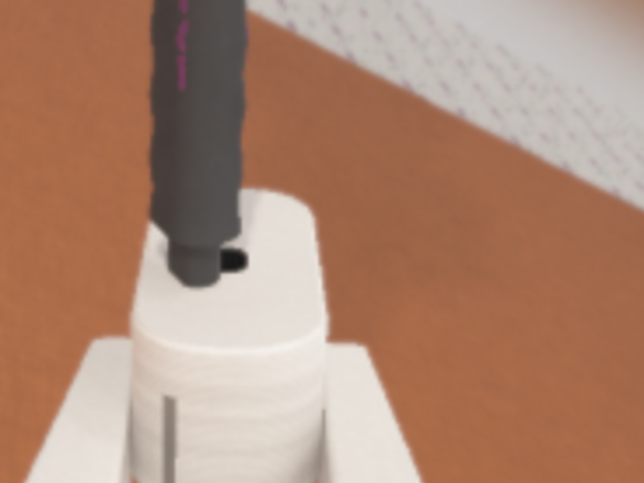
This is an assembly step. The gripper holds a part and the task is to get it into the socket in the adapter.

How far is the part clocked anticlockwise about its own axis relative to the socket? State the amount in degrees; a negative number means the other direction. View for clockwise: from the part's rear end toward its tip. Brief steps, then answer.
Across its tip, its midline runs from (174, 278) to (212, 270)
Matched to the socket, that would run from (172, 273) to (214, 274)
So it's rolled about 28° anticlockwise
=> +28
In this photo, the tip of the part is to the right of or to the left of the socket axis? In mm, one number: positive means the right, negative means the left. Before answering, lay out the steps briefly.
Tip at (193, 274), socket at (223, 259)
Gap along the axis ≈ 0.4 mm
Pushed straight in, it lands at (193, 278)
Its miss has a component of 29.4 px to the left
Scale that way ≈ 9.94 px/mm
Offset = 29.4 / 9.94 = 3.0 mm
=> -3.0
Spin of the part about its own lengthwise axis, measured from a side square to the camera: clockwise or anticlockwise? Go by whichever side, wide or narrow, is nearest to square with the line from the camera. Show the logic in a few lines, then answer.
Across its tip, its midline runs from (174, 278) to (212, 270)
Square to the camera, that would run from (172, 273) to (214, 274)
So it's rolled about 26° anticlockwise
=> Anticlockwise
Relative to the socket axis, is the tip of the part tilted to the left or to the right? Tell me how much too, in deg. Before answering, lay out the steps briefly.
Tip at (193, 274)
20 mm back along its center line: (197, 83)
If it were straight, that would be at (196, 77)
The difference has a component of 1.4 px to the right
At about 10.67 px/mm, that's 1.4 / 10.67 = 0.1 mm
Its rear end leans asin(0.1 / 20) = 0° that way
=> 0°
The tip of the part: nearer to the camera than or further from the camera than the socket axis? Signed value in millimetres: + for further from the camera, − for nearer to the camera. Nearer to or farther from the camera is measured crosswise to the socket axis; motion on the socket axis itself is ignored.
-5.0
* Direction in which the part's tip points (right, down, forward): [-0.03, 0.93, 0.37]
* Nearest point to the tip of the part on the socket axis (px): (223, 255)
